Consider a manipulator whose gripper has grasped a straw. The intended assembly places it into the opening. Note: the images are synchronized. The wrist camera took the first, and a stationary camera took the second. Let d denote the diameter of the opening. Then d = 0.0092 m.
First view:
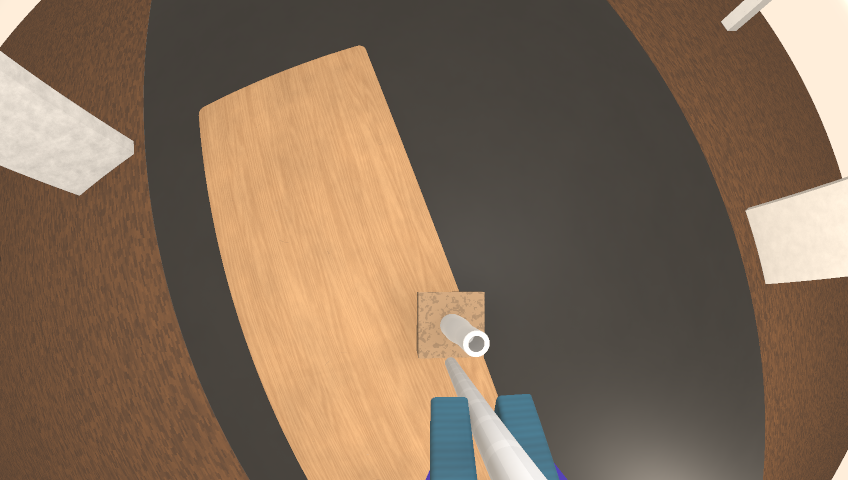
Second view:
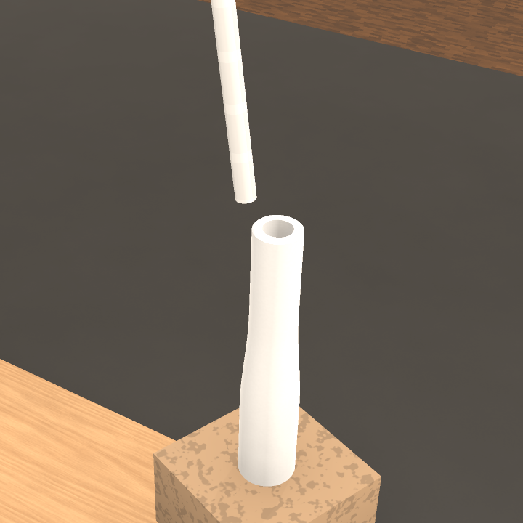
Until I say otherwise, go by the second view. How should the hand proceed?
Swing the straw's back end 7° to the right, pivoting on its tip. Move the straw 9 mm to the right and 15 mm further from the camera. Then slide it straight in.
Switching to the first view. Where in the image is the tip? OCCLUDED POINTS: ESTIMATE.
[450, 362]
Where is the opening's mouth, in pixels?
[476, 343]
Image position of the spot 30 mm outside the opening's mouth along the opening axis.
[490, 354]
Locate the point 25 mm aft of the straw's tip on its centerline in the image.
[454, 369]
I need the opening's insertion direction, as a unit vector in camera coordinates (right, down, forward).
[-0.07, 0.15, 0.99]
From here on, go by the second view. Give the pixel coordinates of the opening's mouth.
[278, 228]
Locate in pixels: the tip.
[245, 198]
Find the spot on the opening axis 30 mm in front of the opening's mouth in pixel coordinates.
[282, 135]
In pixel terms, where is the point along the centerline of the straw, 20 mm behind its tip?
[238, 129]
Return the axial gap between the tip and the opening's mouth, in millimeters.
19
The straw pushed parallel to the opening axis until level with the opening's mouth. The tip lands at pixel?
[244, 258]
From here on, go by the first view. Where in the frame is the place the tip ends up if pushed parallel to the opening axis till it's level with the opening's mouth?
[445, 355]
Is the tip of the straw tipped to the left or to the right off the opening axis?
Right
